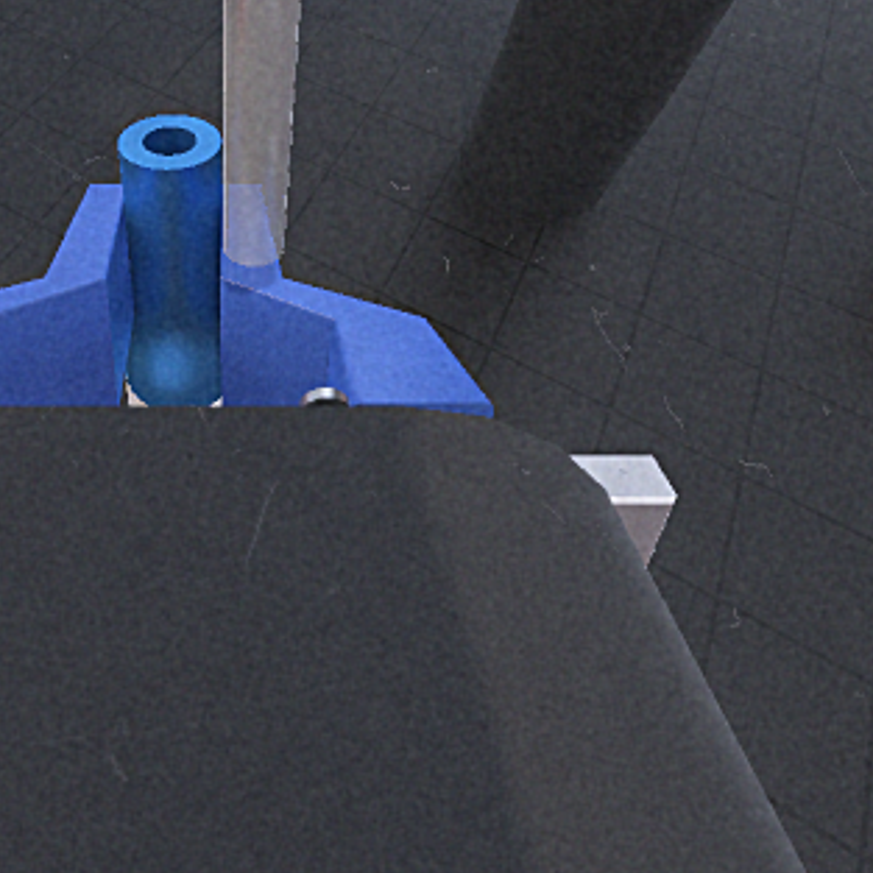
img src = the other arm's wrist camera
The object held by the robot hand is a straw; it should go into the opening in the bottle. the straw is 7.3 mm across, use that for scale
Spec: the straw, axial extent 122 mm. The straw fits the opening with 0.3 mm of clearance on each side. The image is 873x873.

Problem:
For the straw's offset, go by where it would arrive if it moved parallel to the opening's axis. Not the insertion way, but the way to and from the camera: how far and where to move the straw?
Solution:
24.8 mm farther from the camera

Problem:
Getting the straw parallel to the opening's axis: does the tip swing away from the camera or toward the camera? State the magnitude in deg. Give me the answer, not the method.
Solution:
toward, 1 degree

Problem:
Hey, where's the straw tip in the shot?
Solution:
x=253, y=246

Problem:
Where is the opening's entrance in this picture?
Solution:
x=169, y=140

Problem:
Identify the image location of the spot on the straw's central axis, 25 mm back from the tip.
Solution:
x=260, y=52

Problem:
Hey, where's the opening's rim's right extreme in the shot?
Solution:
x=197, y=140

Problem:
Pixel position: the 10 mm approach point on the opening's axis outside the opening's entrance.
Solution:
x=166, y=78

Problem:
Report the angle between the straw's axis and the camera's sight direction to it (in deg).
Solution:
50 degrees

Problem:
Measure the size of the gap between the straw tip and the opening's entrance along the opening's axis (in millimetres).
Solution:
0.5 mm

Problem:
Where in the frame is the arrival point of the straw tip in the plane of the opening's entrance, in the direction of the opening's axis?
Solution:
x=253, y=249
